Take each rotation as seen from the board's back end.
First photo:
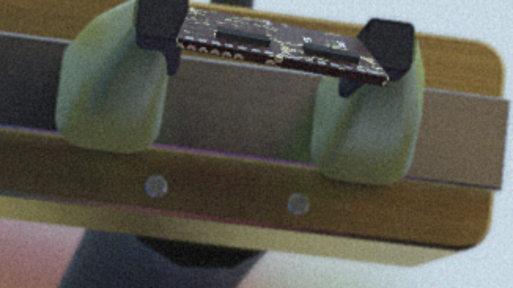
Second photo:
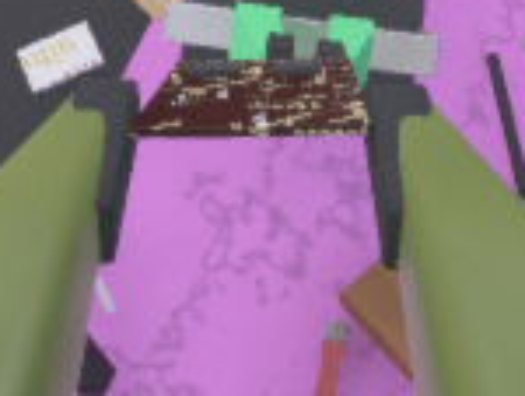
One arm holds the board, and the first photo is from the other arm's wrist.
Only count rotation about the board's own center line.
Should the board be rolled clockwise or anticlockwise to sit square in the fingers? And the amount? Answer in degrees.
2.7° clockwise
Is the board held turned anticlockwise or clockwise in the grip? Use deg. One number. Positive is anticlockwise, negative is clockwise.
+2.7
